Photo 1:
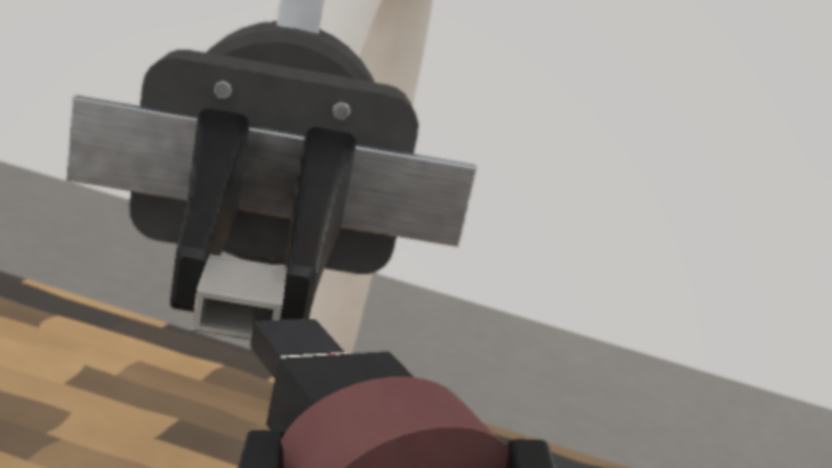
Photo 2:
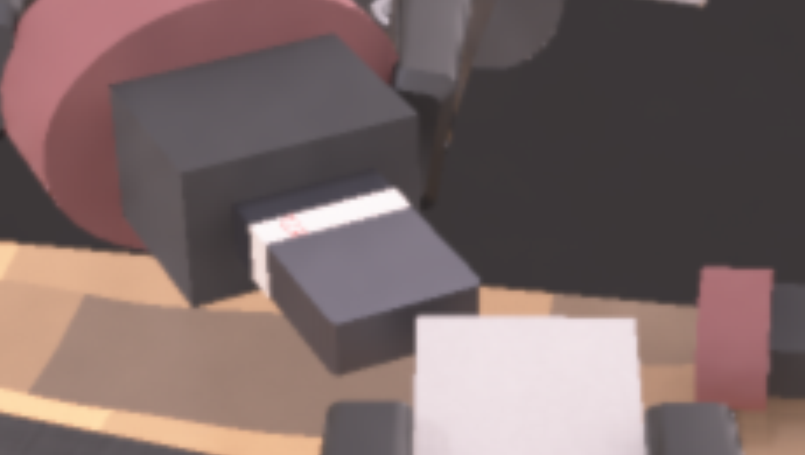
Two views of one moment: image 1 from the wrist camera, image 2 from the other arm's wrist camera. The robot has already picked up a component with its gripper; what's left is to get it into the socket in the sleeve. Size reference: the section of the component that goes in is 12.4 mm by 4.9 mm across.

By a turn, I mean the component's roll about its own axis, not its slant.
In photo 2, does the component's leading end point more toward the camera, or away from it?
toward
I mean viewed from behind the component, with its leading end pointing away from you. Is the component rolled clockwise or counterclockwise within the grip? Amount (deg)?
12° clockwise
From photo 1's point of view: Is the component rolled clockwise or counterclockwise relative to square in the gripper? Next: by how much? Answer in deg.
12° clockwise
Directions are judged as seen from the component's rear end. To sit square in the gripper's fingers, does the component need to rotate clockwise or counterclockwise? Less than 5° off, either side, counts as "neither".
counterclockwise
